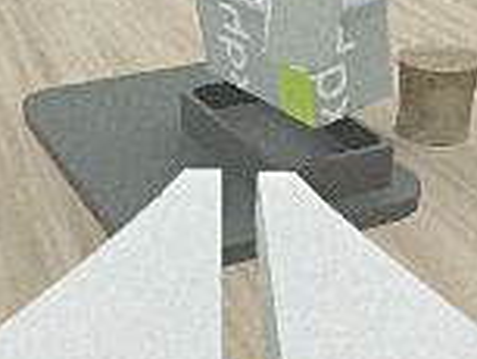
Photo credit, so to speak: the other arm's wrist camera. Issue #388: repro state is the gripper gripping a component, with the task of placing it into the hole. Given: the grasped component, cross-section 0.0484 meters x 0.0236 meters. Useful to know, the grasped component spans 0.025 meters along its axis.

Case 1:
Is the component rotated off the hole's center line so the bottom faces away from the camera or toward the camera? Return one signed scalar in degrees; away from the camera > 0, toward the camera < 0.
5
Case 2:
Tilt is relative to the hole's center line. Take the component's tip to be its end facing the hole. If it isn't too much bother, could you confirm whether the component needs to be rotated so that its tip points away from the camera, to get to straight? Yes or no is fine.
No
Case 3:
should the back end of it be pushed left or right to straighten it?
right
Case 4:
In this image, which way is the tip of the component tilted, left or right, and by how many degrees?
Right, 9 degrees
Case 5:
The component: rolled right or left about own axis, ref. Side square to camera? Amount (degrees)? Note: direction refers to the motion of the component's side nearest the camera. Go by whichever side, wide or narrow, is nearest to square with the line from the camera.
33 degrees right
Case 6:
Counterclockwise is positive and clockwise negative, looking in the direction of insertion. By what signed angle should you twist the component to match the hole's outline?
-6°
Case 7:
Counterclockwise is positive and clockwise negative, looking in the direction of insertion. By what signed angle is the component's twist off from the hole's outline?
+6°
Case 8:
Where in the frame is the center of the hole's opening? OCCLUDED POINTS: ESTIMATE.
(280, 113)
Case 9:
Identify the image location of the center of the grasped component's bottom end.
(295, 81)
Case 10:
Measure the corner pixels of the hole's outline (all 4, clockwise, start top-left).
(185, 88), (279, 72), (388, 142), (281, 166)
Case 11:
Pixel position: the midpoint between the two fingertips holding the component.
(285, 29)
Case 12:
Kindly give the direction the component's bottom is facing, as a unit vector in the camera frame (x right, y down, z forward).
[0.16, 0.83, 0.53]
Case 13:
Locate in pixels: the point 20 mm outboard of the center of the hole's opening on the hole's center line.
(282, 39)
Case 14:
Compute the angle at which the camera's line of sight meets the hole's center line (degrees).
67
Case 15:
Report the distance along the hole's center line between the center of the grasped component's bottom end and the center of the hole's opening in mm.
11 mm
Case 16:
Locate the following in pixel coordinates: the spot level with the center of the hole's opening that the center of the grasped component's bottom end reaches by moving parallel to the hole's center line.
(293, 123)
